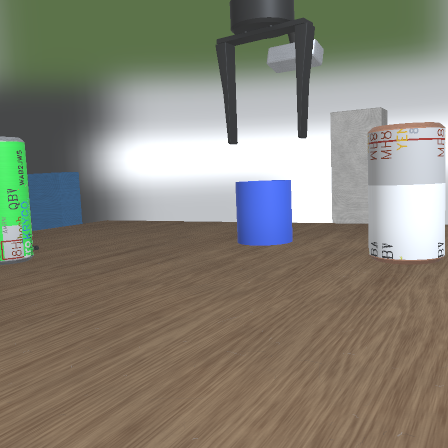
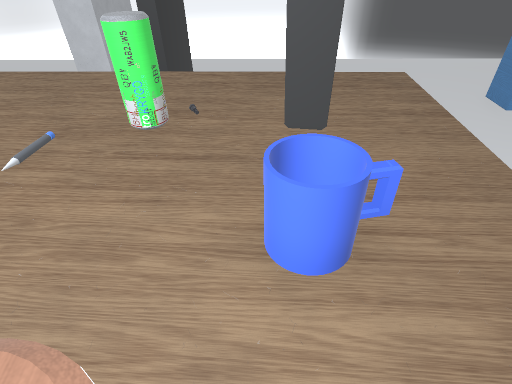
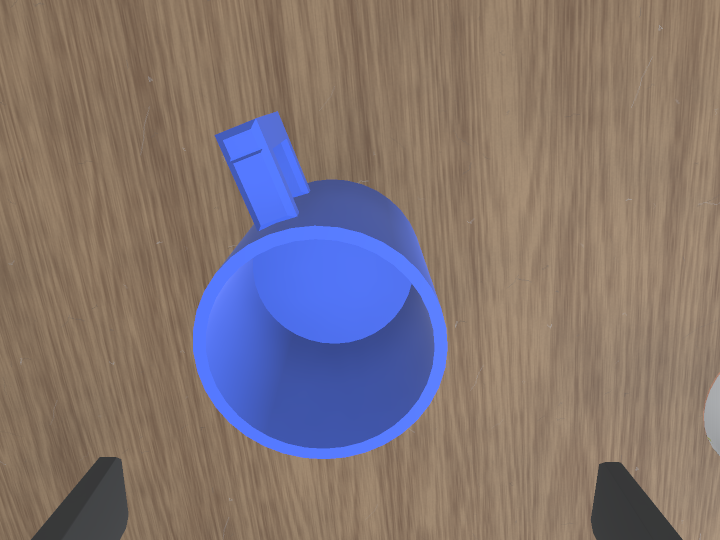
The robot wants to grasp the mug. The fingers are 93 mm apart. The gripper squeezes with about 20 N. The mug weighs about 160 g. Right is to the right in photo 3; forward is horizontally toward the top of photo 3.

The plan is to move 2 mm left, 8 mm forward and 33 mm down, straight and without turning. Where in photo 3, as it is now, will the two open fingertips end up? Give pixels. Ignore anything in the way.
(164, 372) and (541, 375)

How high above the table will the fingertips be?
90 mm

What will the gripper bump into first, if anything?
Nothing

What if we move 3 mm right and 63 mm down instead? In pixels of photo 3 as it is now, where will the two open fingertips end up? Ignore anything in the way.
(214, 351) and (525, 354)

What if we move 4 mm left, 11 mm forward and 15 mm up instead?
(59, 492) and (613, 498)
